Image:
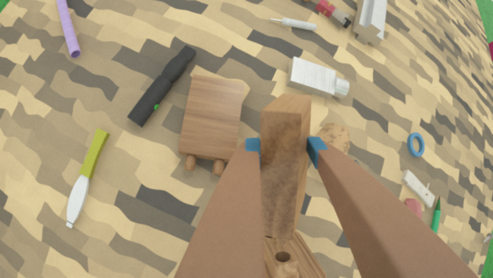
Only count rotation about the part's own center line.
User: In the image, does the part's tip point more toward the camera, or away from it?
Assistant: away
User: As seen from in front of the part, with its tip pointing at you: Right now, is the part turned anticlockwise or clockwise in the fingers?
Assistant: anticlockwise
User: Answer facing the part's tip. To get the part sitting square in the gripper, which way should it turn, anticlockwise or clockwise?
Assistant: clockwise
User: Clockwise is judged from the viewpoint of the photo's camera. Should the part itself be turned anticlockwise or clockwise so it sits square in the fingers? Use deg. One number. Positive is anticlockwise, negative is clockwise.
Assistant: 18
